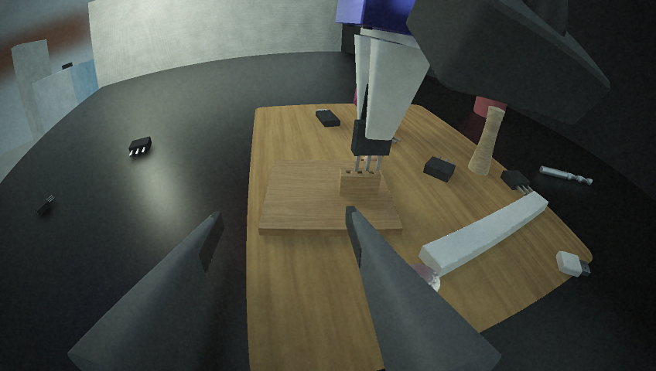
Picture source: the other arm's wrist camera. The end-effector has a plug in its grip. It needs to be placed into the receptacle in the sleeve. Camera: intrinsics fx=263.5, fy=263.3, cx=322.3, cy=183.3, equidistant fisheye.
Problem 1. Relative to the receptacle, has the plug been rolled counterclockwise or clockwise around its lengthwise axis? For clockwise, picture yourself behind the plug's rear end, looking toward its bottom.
counterclockwise
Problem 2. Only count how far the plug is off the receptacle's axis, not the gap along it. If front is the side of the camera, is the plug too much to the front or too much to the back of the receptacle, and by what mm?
Too much to the back, 3 mm.
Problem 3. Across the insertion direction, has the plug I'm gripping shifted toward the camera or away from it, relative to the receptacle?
It has shifted away from the camera.
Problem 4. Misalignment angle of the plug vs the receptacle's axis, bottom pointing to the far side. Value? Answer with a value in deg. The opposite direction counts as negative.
0
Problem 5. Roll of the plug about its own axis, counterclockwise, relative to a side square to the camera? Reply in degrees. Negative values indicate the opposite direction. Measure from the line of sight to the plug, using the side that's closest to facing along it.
+23
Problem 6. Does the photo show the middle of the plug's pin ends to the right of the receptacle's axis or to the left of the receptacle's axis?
right
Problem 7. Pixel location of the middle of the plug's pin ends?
(366,170)
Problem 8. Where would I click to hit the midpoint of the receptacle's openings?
(360,171)
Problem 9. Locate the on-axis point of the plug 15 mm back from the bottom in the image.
(370,151)
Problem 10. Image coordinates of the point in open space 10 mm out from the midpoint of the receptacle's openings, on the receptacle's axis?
(361,159)
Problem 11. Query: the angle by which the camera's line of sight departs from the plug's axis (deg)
60
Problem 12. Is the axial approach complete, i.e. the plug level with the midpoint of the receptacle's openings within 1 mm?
yes
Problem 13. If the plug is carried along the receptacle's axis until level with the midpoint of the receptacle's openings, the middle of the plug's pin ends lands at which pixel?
(366,170)
